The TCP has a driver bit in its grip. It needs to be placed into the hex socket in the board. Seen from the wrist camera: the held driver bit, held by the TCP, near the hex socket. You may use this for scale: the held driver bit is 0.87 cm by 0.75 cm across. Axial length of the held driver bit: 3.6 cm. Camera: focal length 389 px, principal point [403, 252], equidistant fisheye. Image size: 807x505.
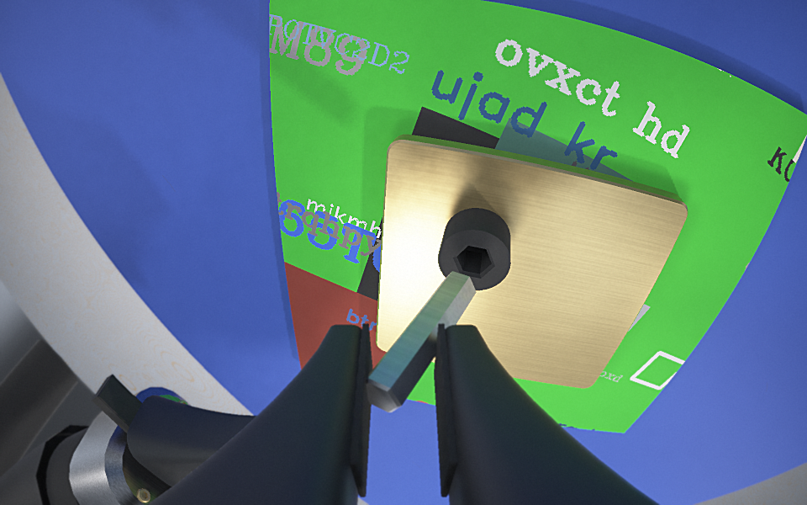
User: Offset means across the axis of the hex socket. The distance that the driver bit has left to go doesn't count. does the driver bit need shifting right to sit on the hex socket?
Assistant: yes
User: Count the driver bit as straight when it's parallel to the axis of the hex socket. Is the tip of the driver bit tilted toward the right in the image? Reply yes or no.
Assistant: yes
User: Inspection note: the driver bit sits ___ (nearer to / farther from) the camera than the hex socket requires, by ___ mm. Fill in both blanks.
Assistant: Farther from, 1.7 mm
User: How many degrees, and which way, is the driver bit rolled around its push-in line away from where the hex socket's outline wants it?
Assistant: 5° counterclockwise.
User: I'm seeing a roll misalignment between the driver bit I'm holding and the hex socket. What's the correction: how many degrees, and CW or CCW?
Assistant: 5° CW
